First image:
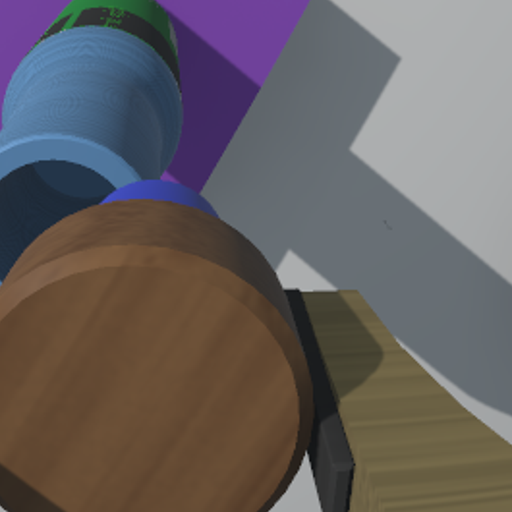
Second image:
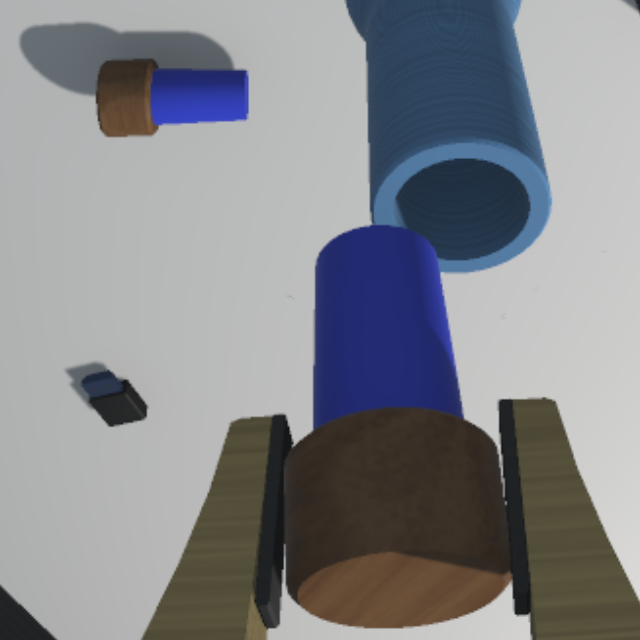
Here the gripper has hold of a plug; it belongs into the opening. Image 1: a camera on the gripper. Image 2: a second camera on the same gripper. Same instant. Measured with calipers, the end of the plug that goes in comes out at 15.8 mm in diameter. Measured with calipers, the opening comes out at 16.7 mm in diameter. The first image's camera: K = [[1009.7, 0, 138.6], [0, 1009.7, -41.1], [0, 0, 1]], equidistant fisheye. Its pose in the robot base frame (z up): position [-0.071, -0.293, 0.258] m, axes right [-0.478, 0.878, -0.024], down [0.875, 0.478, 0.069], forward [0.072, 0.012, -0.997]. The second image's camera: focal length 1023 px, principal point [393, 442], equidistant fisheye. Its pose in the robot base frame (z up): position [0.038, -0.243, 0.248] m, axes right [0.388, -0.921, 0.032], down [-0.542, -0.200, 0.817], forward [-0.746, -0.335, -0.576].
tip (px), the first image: [154, 249]
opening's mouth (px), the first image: [55, 234]
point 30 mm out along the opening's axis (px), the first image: [16, 359]
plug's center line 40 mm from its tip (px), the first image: [132, 416]
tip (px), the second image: [376, 266]
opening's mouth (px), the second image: [461, 211]
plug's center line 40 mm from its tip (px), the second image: [400, 586]
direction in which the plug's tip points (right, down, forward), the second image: [-0.07, -0.86, 0.50]
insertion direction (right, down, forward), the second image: [-0.03, -0.82, 0.58]
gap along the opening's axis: 7 mm
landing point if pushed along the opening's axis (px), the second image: [375, 225]
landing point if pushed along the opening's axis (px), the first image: [155, 226]

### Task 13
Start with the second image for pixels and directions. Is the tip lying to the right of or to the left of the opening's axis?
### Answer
left

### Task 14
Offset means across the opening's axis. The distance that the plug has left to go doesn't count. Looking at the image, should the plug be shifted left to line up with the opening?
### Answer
No

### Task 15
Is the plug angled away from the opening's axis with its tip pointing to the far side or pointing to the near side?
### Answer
near side

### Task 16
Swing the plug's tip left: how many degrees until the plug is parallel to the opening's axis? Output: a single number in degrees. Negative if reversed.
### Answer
-2

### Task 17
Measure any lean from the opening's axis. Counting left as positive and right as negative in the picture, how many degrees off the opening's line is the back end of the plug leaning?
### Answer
-2°

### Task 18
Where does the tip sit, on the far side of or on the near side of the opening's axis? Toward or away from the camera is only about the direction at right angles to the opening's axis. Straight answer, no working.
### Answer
far side

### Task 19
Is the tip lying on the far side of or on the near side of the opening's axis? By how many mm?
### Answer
far side, 1 mm

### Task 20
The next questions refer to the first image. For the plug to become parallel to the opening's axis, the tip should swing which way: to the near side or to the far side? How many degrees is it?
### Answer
near side, 5 degrees

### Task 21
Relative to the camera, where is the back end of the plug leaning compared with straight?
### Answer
Toward the camera

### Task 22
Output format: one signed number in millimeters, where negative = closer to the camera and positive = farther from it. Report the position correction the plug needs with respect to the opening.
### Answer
3

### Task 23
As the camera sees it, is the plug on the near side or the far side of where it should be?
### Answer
the near side

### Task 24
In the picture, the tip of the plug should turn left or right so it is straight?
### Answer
left
